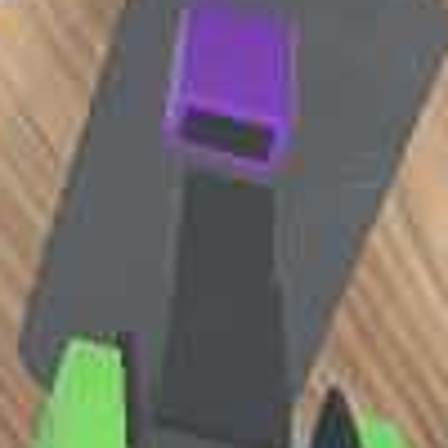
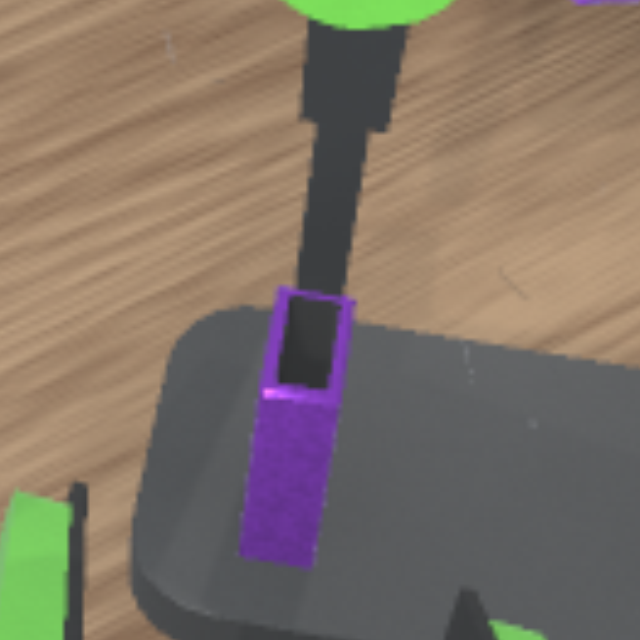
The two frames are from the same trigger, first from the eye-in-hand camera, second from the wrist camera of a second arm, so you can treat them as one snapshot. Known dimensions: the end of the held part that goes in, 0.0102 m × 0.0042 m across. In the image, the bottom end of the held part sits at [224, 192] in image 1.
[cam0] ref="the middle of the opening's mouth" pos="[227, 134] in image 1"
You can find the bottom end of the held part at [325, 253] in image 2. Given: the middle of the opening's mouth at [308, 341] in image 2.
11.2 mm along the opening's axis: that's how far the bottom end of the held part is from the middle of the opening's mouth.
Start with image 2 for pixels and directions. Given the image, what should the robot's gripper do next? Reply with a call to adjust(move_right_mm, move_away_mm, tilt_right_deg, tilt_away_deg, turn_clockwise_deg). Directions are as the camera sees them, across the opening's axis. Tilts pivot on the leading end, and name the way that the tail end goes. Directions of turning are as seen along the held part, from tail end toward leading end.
adjust(-0.3, 0.0, 0, 0, 0)
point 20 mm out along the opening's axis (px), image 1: [222, 237]
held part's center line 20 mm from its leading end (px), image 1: [218, 305]
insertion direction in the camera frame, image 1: [0.09, -0.49, 0.87]
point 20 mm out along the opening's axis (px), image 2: [333, 177]
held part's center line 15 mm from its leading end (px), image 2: [344, 121]
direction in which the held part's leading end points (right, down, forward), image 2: [-0.04, 0.73, 0.69]
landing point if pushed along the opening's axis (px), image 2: [311, 342]
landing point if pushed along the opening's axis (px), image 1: [227, 136]
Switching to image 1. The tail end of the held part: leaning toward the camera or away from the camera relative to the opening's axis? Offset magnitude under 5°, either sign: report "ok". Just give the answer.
ok
